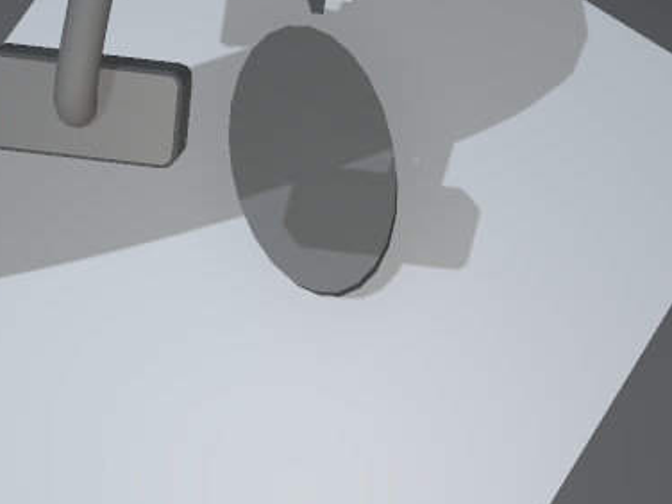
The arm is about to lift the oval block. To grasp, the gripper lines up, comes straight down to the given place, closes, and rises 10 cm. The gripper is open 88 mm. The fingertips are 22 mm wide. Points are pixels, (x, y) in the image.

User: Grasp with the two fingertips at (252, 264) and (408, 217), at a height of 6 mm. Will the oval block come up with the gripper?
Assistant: Yes.
